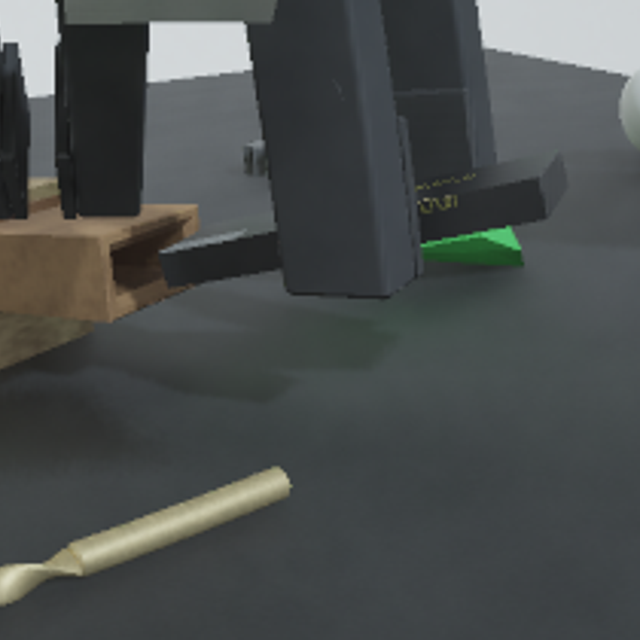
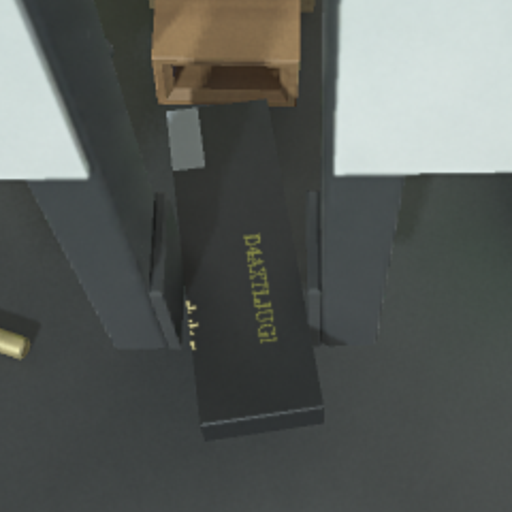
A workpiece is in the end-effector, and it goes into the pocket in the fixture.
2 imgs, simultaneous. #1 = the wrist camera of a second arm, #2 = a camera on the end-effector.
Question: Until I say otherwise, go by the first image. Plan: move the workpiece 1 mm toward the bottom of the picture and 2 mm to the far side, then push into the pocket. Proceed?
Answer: No. Swing the workpiece's rear end 10.7° toward the bottom of the picture and 5.3° to the near side, pivoting on its tip. Turn it 3.5° clockwise, as seen from its rear end. Then make that move, and guide it straight in.
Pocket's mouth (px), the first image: [157, 260]
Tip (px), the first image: [188, 255]
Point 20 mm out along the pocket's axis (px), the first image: [259, 264]
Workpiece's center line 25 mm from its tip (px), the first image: [332, 228]
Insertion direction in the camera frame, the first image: [-0.74, 0.03, 0.67]
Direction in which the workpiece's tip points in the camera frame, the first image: [-0.79, 0.21, 0.57]
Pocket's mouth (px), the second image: [226, 84]
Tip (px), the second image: [218, 115]
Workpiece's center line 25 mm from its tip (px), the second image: [235, 231]
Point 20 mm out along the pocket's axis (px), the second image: [224, 182]
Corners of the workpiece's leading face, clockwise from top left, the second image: [166, 110], [266, 97], [268, 120], [170, 133]
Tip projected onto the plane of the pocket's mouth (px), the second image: [219, 79]
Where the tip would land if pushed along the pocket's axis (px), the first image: [151, 254]
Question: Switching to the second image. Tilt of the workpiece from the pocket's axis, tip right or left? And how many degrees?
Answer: 7.5° left
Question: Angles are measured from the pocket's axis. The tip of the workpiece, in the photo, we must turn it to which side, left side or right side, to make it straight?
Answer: right
